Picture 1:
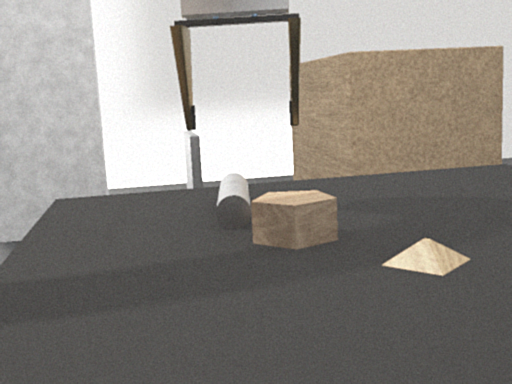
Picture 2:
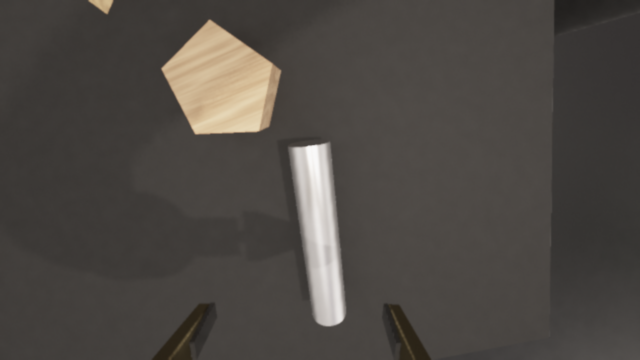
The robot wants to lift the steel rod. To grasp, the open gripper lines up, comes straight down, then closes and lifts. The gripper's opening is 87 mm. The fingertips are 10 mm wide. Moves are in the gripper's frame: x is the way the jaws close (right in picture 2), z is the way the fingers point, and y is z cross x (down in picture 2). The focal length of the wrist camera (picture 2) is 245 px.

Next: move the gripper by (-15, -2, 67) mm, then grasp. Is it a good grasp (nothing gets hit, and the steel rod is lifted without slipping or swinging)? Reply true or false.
true
